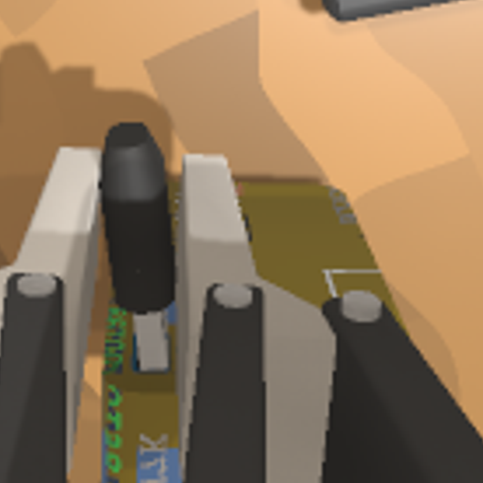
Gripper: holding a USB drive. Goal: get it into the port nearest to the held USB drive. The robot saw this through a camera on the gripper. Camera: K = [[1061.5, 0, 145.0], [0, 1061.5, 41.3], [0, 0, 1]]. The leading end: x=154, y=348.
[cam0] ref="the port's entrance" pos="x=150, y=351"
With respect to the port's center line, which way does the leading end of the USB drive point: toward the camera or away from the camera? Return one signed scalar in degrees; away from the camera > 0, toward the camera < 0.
7
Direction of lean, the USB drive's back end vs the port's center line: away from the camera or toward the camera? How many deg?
Toward, 7°
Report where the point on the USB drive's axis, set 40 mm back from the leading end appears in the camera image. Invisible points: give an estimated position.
x=127, y=135
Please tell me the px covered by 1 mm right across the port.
5.8
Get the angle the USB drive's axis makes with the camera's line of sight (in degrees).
54°
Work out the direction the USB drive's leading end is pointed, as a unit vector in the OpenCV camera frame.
[0.11, 0.93, 0.34]
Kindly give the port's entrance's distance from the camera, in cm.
18.9 cm
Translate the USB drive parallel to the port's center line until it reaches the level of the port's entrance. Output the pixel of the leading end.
x=154, y=354
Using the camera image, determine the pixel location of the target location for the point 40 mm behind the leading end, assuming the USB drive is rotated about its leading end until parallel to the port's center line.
x=159, y=123
